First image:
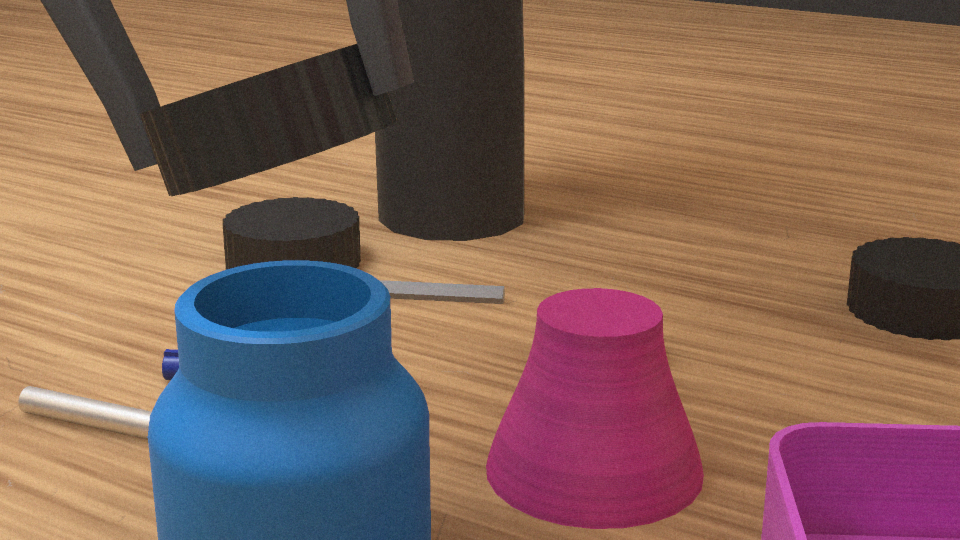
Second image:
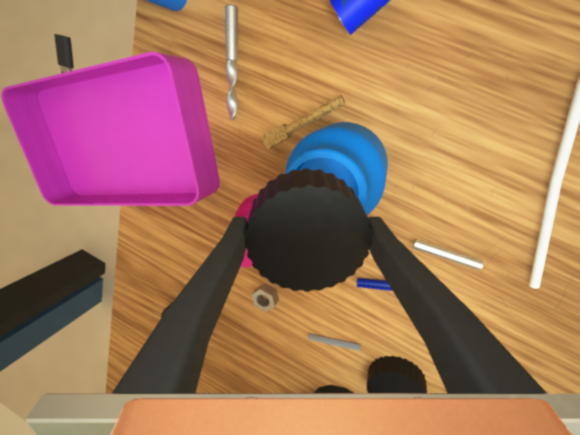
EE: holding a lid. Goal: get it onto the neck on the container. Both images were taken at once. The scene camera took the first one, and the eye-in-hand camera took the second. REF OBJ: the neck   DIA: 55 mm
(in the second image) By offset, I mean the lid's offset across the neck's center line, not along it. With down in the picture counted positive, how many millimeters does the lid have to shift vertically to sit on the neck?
-5.0 mm

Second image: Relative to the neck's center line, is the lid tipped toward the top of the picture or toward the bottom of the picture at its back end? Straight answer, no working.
down

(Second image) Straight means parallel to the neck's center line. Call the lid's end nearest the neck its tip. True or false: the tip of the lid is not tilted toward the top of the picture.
False
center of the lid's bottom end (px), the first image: x=284, y=157
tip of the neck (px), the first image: x=283, y=296
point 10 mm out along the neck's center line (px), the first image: x=281, y=260
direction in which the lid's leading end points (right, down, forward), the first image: [0.30, 0.94, 0.17]
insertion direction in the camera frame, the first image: [0.00, 0.93, 0.36]
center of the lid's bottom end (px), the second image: x=305, y=221
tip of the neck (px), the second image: x=322, y=193
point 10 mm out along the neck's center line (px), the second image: x=318, y=198
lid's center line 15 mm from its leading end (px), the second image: x=307, y=237
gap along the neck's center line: 0.0356 m
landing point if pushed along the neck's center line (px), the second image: x=321, y=200
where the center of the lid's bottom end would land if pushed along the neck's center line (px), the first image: x=291, y=289
